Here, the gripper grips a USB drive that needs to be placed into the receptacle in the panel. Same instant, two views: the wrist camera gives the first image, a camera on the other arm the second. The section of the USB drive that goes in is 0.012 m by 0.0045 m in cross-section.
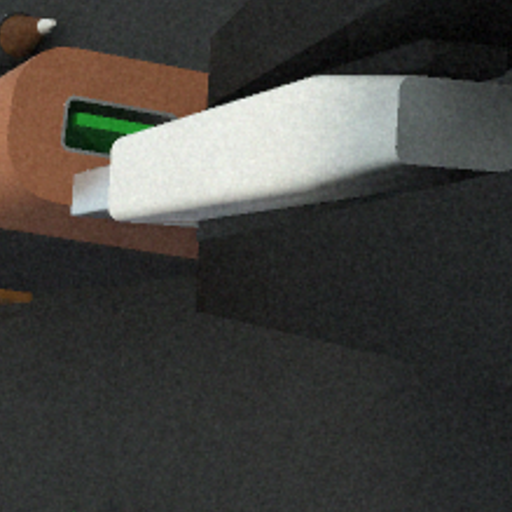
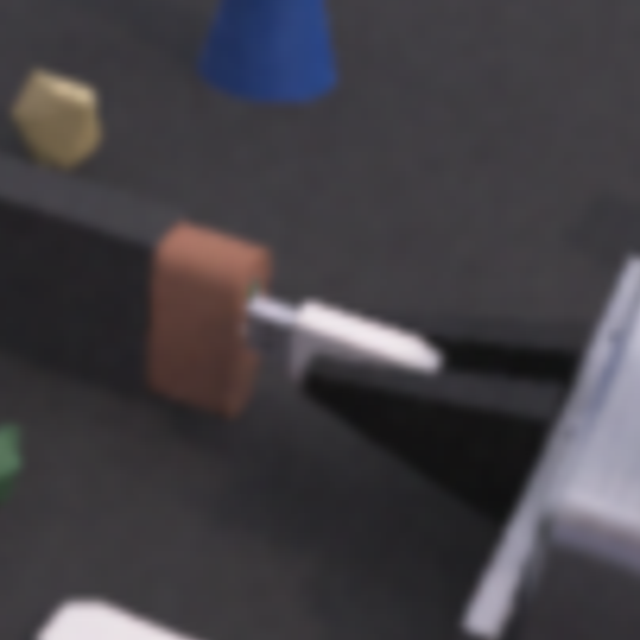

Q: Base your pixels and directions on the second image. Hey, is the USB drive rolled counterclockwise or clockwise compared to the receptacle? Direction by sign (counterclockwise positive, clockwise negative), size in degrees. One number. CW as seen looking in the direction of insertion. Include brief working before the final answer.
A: Across its tip, its midline runs from (248, 344) to (251, 303)
Matched to the receptacle, that would run from (247, 345) to (252, 301)
So it's rolled about 5° counterclockwise
=> 5

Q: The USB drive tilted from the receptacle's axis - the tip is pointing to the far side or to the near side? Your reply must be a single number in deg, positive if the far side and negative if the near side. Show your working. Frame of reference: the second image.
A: If it were straight, the USB drive would be seen about 73° from end-on
It's seen about 72° from end-on
Its tail end leans 73 - 72 = 1° to the near side, so its tip points to the far side
=> 1

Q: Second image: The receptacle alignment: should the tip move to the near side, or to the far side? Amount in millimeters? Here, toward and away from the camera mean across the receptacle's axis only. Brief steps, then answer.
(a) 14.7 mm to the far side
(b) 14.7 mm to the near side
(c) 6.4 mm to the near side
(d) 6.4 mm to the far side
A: The second image: tip at (250, 323), receptacle at (252, 304)
The first image: tip at (123, 199), receptacle at (120, 132)
Let g be the gap along the axis, d the offset away from the second image's camera, and s the offset downward in the second image
s ≈ 4.4 mm
In the second image it looks 0.9 mm out along the axis: 0.96 g + 0.29 d = 0.9
In the first image it looks -1.8 mm out along the axis: 0.52 g + 0.77 d + 0.37 s = -1.8
Solving: g = 2.9 mm, d = -6.4 mm
=> d
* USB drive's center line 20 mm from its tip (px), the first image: (243, 174)
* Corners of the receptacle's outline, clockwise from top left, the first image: (69, 98), (176, 118), (170, 165), (63, 146)
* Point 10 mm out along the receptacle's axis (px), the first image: (172, 112)
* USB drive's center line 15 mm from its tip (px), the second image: (310, 344)
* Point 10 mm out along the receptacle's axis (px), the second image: (292, 317)
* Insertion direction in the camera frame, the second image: [-0.90, -0.27, 0.33]
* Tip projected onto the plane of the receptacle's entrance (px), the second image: (238, 320)
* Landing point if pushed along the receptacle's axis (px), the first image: (109, 202)

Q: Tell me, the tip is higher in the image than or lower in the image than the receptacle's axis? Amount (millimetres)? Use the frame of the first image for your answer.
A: 7.0 mm lower

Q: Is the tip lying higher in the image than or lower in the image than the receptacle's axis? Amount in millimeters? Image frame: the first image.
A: 7.0 mm lower
